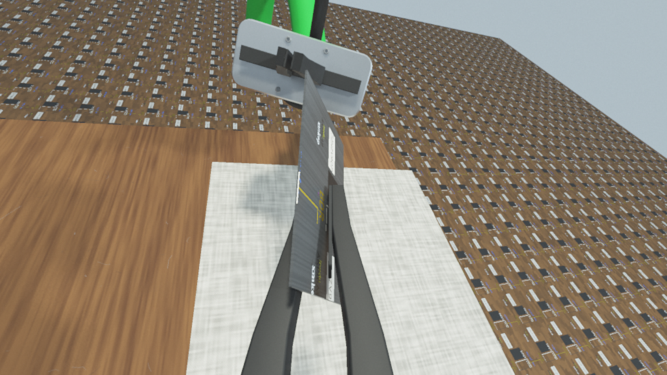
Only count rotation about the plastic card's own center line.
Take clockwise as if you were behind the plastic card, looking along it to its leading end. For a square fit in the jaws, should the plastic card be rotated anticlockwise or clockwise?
Clockwise

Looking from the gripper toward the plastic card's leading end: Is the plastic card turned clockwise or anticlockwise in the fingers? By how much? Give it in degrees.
19 degrees anticlockwise
